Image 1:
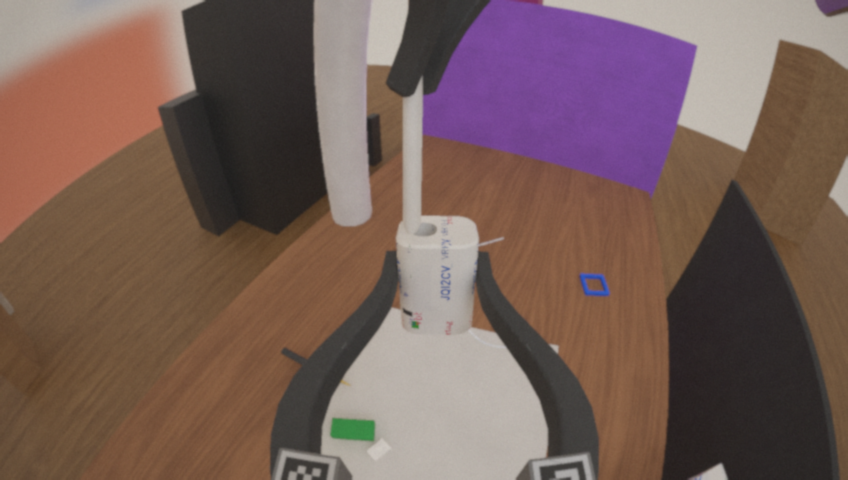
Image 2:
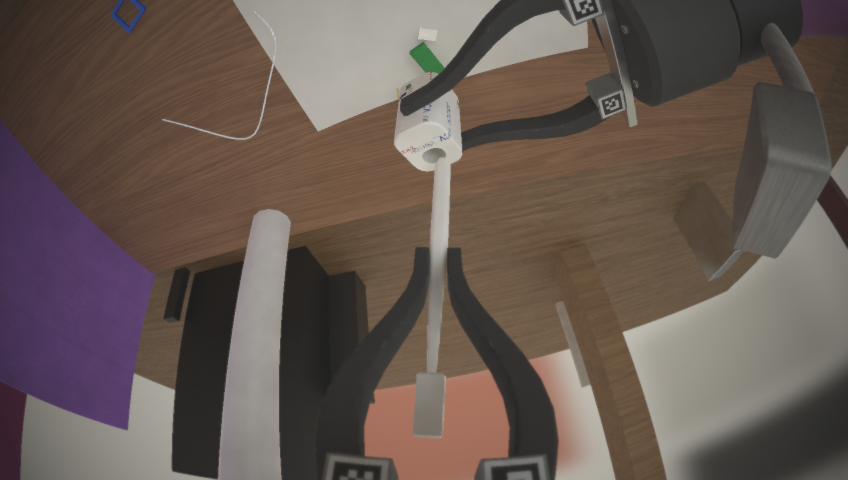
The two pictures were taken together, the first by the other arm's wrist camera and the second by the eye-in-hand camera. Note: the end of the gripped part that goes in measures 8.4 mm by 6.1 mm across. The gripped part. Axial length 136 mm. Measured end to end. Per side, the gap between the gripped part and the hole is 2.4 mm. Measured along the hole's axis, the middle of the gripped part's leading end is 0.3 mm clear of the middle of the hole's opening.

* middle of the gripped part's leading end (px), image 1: (412, 231)
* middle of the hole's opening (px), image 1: (424, 229)
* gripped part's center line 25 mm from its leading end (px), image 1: (412, 172)
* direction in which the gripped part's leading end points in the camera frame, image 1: [-0.02, 0.89, 0.45]
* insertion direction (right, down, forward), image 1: [0.00, 0.88, 0.48]
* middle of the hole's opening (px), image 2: (434, 155)
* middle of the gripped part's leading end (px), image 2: (443, 159)
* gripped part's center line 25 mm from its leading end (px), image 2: (441, 196)
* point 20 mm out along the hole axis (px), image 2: (433, 184)
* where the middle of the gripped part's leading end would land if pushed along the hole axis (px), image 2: (443, 159)
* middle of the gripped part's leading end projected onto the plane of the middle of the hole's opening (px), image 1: (412, 232)
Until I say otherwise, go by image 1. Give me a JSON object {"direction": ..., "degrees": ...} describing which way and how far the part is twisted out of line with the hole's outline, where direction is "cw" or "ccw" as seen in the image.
{"direction": "cw", "degrees": 23}
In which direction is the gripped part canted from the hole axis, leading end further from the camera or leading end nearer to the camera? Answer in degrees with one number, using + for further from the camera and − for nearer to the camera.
-2
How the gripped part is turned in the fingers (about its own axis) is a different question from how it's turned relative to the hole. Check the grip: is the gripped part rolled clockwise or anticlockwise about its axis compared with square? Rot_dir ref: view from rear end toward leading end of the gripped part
anticlockwise
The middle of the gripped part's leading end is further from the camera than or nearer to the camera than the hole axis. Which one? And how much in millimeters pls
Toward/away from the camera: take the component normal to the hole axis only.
2 mm nearer
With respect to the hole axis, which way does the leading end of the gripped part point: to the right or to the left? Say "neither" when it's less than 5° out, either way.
neither
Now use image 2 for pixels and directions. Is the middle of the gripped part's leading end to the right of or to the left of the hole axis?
right
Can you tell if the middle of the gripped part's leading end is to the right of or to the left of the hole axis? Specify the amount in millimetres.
5 mm right
